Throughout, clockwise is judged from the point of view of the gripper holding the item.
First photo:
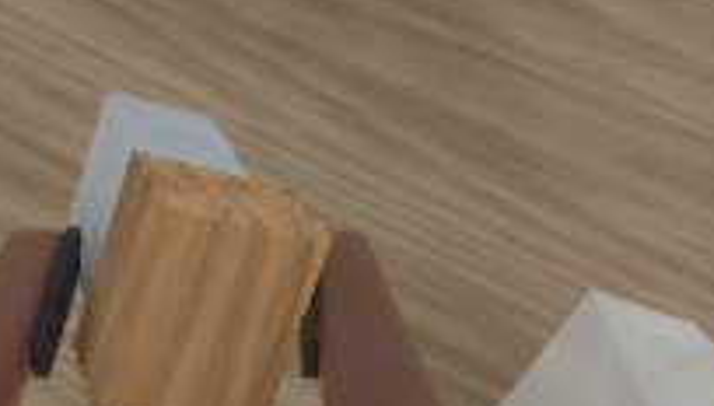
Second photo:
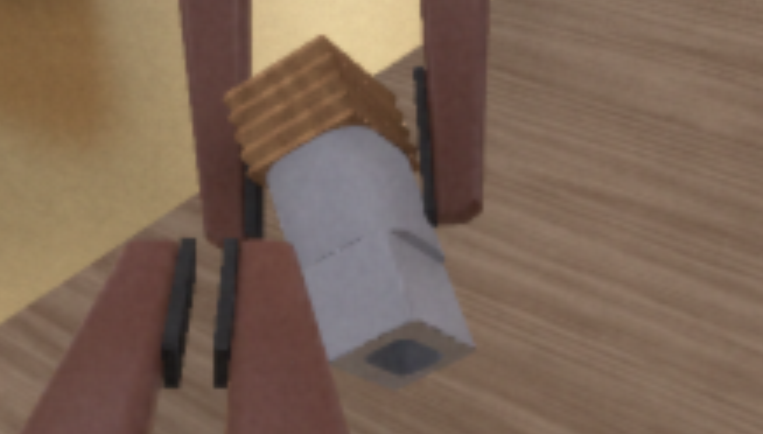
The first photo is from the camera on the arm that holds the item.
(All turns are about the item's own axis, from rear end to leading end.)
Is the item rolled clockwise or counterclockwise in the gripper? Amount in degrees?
19° clockwise
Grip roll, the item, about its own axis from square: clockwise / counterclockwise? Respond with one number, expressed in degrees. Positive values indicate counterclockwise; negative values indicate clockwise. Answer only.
-19
